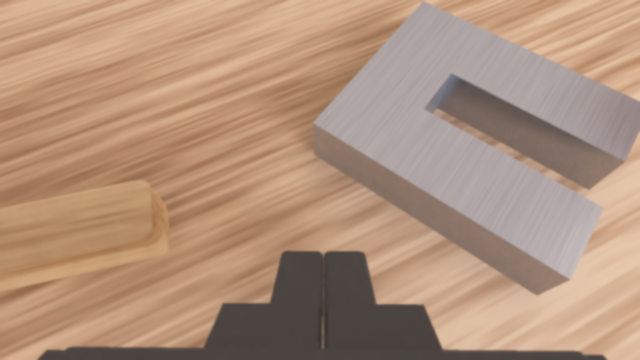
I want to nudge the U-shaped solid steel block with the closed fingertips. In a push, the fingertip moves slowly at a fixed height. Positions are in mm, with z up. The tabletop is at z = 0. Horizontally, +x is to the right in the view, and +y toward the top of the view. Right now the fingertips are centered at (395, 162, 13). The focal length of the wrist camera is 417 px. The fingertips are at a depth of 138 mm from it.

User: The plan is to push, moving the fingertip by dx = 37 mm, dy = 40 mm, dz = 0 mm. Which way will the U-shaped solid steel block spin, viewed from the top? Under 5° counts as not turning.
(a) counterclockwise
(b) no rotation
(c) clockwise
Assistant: b

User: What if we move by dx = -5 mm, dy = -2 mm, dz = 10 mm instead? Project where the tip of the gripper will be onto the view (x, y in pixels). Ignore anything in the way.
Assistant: (306, 267)
